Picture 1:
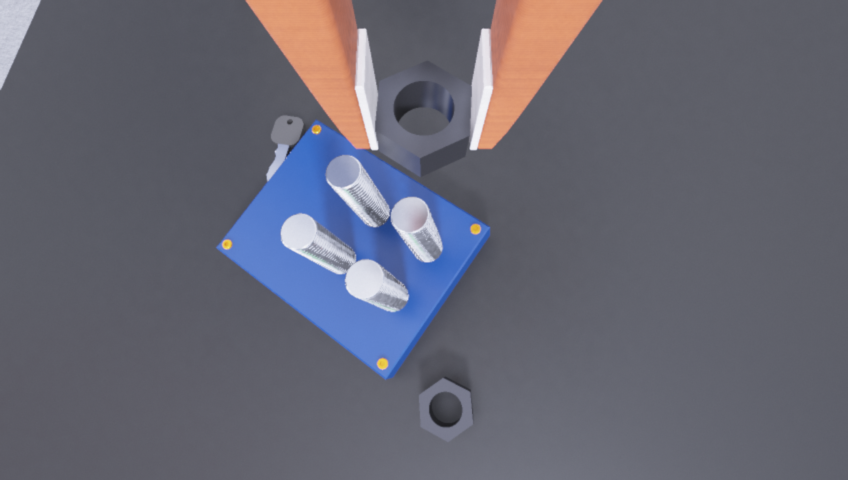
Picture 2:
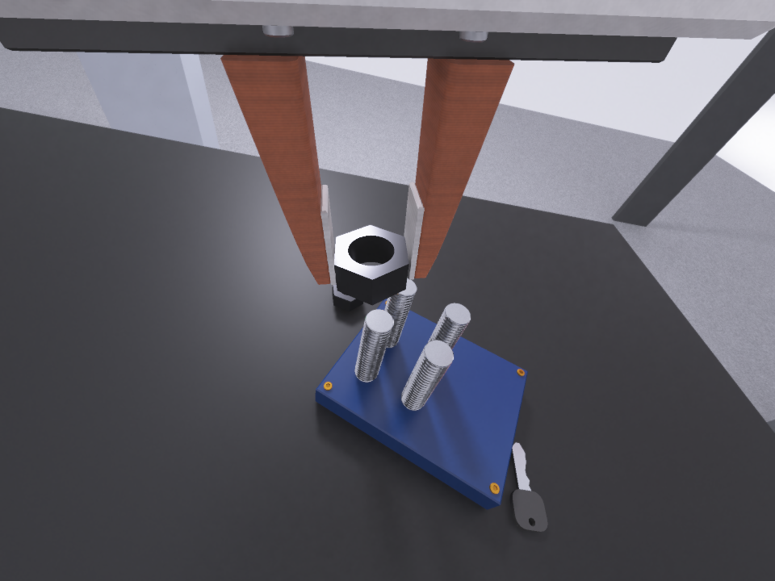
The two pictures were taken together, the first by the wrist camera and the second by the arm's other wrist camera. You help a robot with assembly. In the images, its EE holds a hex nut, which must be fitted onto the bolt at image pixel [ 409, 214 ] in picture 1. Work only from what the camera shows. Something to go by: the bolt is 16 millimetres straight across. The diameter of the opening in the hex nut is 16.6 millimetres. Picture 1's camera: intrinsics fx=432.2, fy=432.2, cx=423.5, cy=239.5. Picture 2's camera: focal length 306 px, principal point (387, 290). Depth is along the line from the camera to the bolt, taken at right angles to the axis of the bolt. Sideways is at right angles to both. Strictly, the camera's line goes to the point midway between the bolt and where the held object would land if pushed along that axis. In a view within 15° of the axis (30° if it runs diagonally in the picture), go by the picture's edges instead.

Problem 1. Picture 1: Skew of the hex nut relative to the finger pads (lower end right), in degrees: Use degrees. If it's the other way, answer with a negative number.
0

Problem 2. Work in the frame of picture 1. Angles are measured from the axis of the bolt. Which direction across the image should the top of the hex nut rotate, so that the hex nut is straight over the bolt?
Left

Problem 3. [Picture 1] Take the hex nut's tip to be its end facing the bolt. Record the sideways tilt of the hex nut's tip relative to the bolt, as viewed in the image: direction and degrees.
Left, 7°

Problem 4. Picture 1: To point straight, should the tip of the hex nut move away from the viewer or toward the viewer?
toward

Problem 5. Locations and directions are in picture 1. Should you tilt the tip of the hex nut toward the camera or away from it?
toward

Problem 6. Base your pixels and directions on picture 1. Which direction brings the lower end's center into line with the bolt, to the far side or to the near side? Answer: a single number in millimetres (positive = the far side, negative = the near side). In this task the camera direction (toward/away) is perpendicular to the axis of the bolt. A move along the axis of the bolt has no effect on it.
-6.8
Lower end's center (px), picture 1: (423, 131)
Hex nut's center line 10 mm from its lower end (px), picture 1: (423, 114)
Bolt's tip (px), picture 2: (379, 320)
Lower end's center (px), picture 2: (371, 276)
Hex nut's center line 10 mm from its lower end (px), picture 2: (371, 257)
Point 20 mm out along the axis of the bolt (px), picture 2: (386, 295)
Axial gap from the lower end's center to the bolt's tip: 44.5 mm
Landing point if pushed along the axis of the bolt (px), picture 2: (359, 339)
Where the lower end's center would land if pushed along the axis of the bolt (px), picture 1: (438, 185)

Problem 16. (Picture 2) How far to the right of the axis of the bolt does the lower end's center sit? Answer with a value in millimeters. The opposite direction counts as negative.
-8.1

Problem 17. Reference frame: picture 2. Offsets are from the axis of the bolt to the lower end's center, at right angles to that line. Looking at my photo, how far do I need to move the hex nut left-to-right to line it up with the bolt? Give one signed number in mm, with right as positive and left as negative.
+8.1 mm
